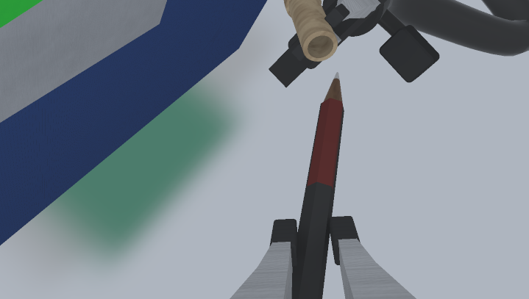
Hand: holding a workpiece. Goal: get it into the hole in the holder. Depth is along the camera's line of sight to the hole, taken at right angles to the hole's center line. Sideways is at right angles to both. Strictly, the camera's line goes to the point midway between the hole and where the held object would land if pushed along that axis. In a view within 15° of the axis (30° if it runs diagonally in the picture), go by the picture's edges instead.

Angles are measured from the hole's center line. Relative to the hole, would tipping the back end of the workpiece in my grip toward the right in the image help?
Yes

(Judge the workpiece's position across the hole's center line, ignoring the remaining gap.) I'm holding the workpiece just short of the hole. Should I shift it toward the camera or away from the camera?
I should shift it toward the camera.

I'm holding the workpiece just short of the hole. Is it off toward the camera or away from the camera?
It's off away from the camera.

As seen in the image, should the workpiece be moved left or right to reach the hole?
Left
